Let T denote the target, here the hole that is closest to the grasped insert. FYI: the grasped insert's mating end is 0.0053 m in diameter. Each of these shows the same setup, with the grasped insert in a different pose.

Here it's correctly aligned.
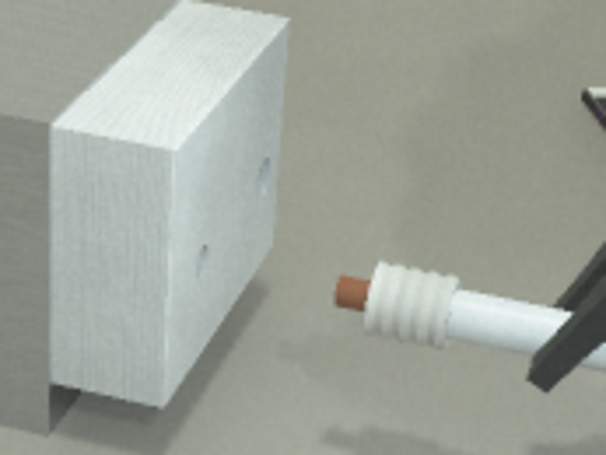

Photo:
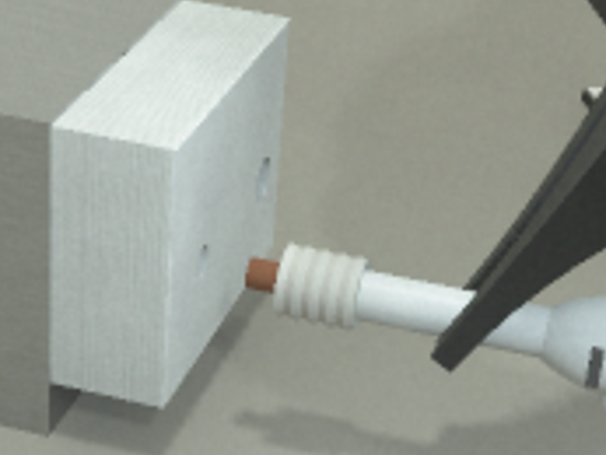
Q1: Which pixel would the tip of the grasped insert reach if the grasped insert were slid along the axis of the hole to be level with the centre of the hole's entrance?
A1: (202, 262)

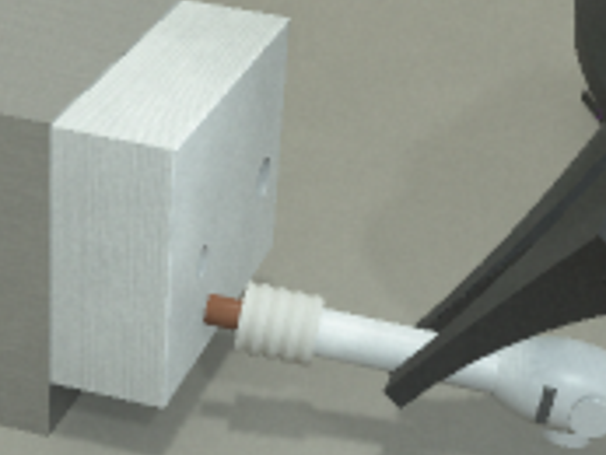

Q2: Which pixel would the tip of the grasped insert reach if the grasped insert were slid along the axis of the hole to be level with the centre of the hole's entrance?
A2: (200, 307)
